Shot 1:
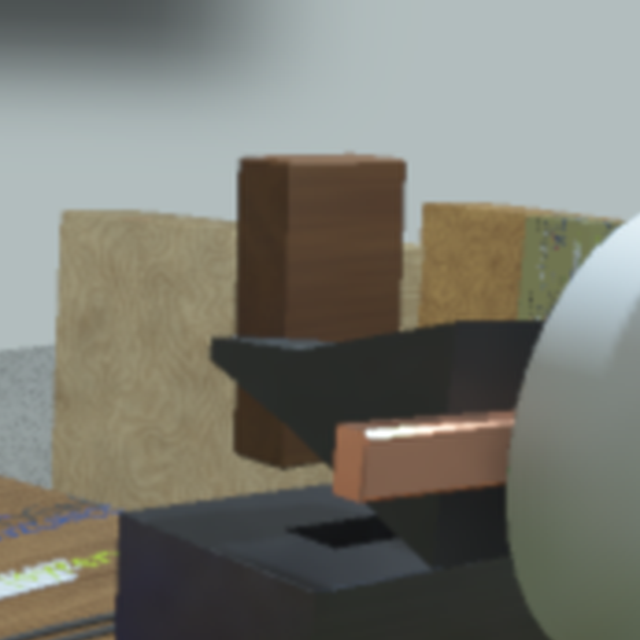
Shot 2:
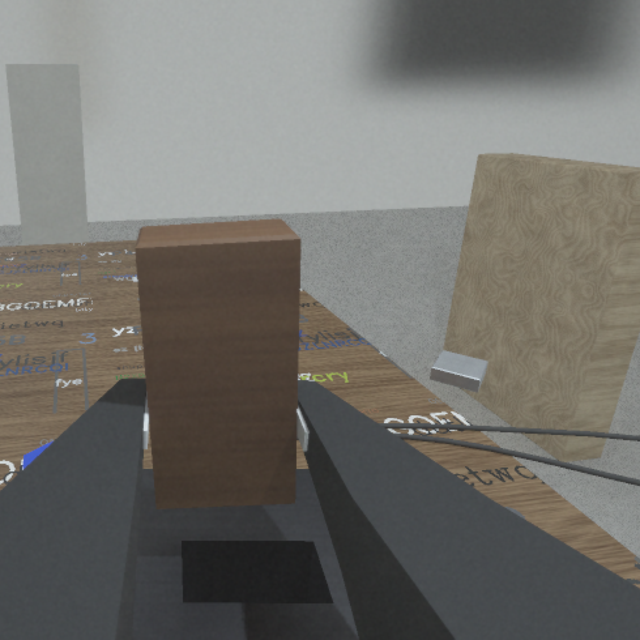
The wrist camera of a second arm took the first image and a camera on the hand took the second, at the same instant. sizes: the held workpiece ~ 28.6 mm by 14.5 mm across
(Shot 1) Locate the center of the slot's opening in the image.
(365, 529)

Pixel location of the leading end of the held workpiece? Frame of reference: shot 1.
(315, 453)

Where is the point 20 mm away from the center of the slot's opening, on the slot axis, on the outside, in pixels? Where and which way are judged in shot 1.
(373, 428)

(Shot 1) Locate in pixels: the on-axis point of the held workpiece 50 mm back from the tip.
(322, 194)

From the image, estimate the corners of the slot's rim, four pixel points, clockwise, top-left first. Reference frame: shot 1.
(280, 529), (393, 512), (447, 530), (335, 549)

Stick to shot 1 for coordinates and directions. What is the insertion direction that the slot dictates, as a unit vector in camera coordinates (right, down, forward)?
[-0.07, 0.94, 0.34]

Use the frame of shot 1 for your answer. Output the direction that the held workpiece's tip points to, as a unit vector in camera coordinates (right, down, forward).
[-0.02, 0.93, 0.37]

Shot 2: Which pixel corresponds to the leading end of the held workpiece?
(222, 485)

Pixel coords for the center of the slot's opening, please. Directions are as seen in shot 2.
(252, 569)

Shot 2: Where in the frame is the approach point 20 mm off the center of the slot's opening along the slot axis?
(257, 492)

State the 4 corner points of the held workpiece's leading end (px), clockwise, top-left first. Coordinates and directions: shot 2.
(161, 468), (278, 463), (291, 503), (159, 509)

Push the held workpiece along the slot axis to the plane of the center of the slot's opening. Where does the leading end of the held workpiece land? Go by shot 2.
(220, 534)

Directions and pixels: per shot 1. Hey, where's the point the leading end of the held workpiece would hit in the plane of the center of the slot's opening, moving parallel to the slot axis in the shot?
(310, 521)

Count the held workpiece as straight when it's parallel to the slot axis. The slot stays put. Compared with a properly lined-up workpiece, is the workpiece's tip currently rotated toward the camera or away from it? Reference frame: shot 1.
The tip is rotated 2.0° away from the camera.

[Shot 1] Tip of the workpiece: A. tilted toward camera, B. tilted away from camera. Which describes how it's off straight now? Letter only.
B

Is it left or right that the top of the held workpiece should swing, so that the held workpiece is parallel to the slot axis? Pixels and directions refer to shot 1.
Right

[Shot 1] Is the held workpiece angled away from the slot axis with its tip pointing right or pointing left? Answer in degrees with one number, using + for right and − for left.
2.4

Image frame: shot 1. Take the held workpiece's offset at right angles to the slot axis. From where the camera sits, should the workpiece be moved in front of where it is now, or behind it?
in front
